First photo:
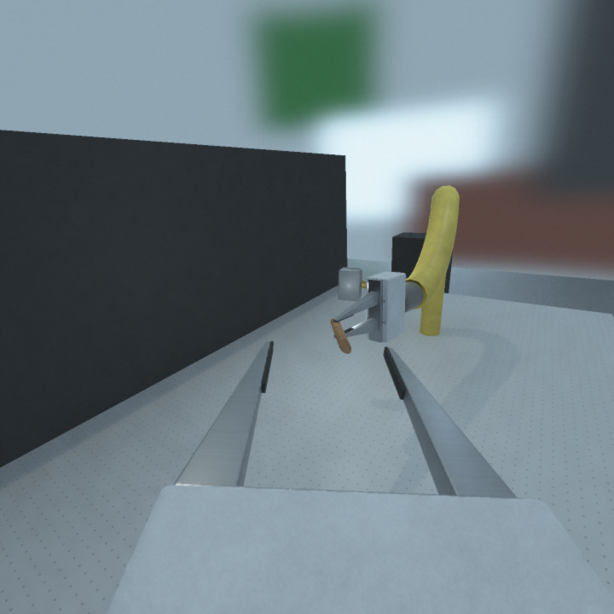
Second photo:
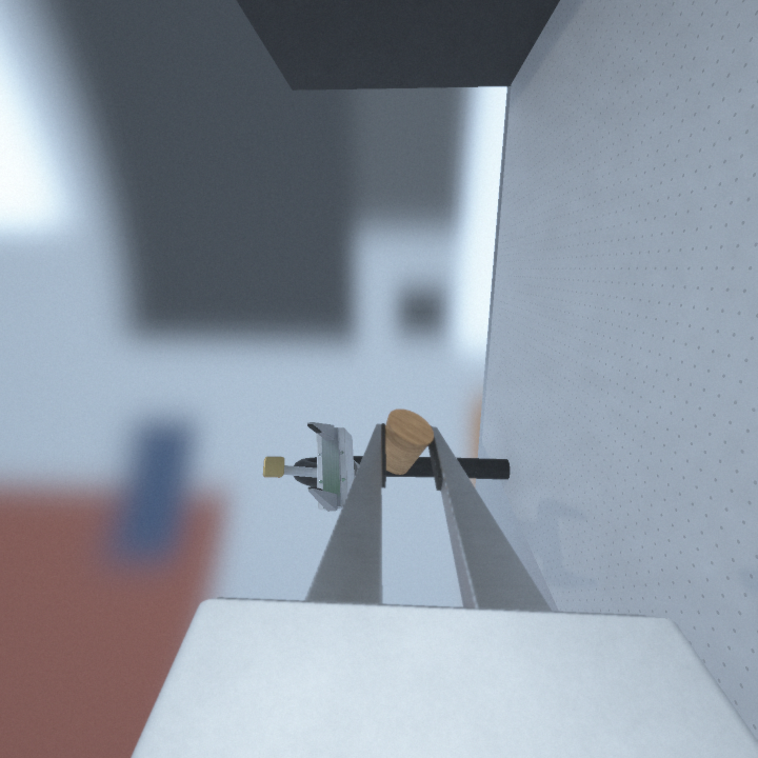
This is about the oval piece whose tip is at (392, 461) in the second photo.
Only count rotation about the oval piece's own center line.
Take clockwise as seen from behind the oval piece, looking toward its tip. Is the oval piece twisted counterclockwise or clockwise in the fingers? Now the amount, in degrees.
29.4° clockwise
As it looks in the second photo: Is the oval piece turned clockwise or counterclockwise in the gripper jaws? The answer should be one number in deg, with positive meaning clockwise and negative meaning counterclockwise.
29.4
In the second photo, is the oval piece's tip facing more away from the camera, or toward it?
away
